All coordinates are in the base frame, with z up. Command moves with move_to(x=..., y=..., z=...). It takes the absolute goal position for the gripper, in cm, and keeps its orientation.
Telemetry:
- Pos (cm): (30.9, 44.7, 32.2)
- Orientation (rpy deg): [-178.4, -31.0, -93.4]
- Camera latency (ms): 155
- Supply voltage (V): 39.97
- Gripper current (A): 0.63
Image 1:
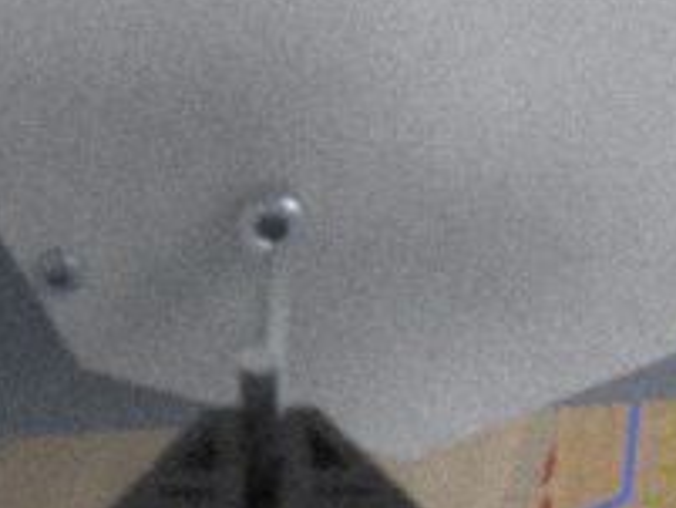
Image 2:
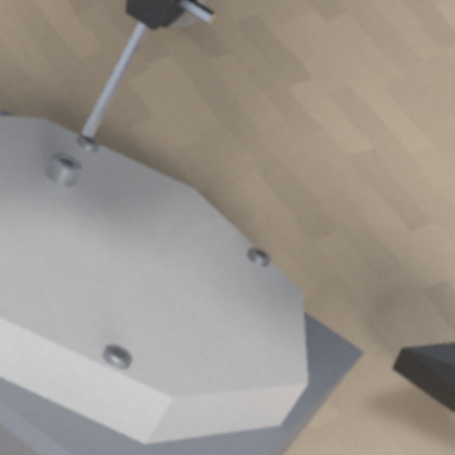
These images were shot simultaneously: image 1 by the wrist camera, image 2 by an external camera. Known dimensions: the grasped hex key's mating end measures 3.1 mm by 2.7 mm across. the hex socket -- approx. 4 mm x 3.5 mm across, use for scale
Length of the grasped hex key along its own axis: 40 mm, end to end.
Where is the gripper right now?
(30.9, 44.7, 32.2)
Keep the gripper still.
move_to(x=30.9, y=44.7, z=32.2)
